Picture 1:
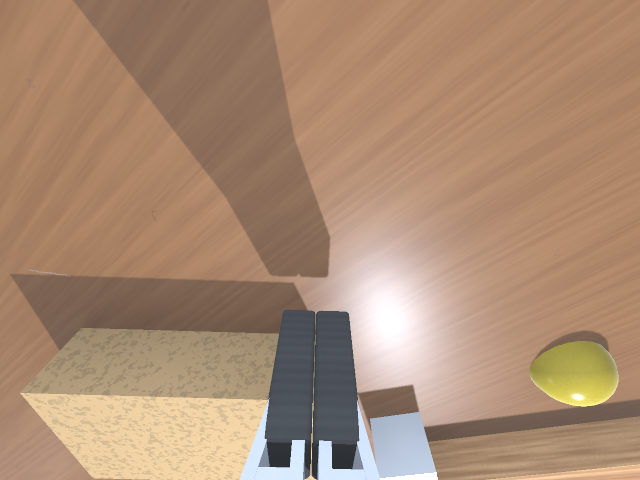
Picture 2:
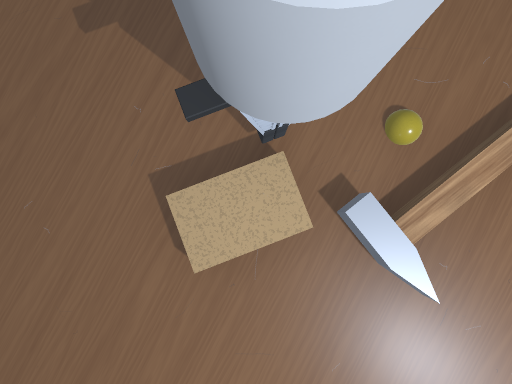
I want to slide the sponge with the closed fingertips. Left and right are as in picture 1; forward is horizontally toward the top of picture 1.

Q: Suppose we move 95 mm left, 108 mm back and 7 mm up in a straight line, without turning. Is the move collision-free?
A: No.
